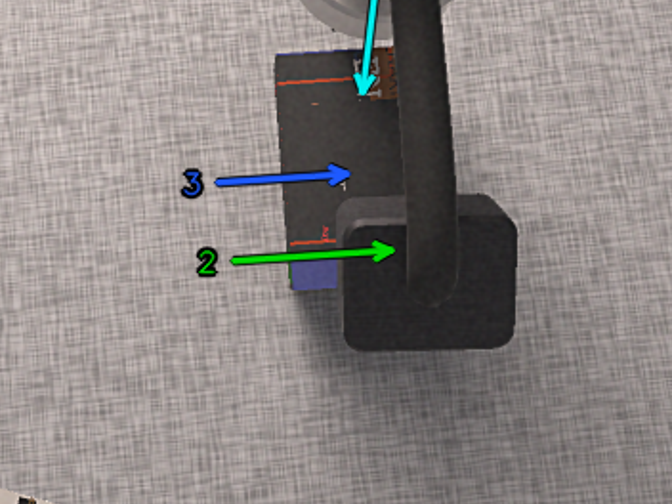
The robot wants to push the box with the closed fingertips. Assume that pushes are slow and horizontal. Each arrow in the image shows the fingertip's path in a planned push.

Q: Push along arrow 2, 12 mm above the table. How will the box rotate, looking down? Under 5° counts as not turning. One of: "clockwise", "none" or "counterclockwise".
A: counterclockwise
